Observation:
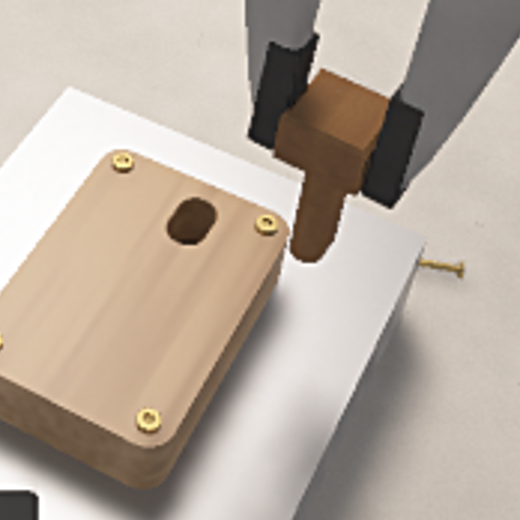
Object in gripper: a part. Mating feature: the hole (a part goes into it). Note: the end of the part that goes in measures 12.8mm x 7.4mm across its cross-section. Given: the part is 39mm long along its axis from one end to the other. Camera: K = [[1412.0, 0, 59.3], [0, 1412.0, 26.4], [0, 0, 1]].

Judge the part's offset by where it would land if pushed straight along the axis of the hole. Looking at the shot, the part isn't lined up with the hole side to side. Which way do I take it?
Left
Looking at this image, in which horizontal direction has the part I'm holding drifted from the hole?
To the right.
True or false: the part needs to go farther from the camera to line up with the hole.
True
